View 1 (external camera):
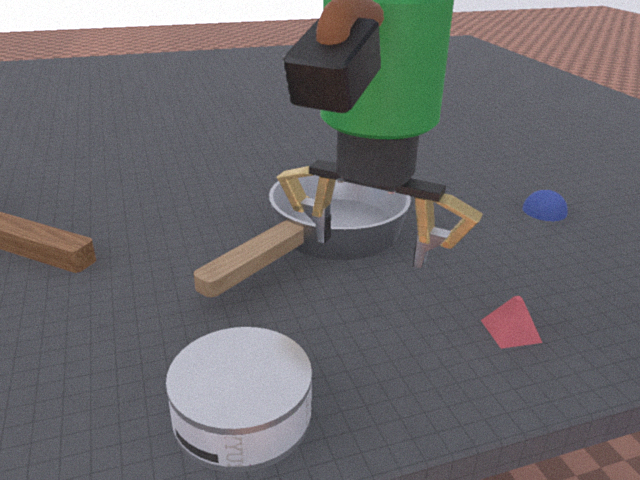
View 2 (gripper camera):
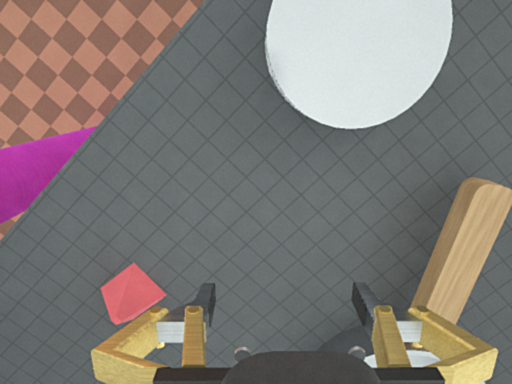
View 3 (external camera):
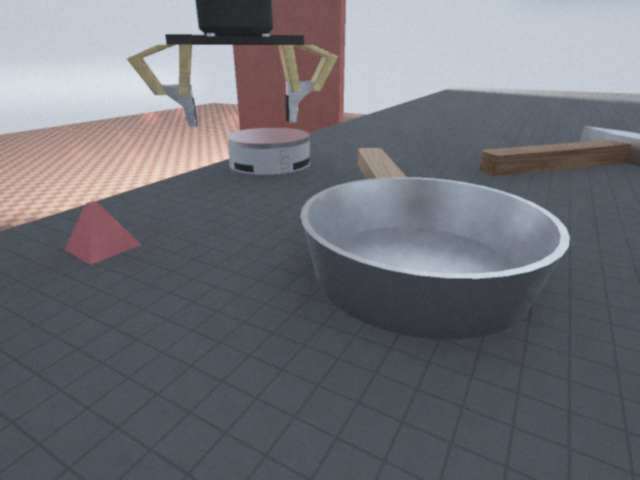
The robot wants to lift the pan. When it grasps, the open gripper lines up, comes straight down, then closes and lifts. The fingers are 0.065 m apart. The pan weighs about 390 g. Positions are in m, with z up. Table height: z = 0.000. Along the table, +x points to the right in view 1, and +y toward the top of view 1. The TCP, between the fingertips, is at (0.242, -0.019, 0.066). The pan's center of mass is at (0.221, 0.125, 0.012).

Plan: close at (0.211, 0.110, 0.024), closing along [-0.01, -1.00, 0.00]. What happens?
A finger hits the pan on the way in.
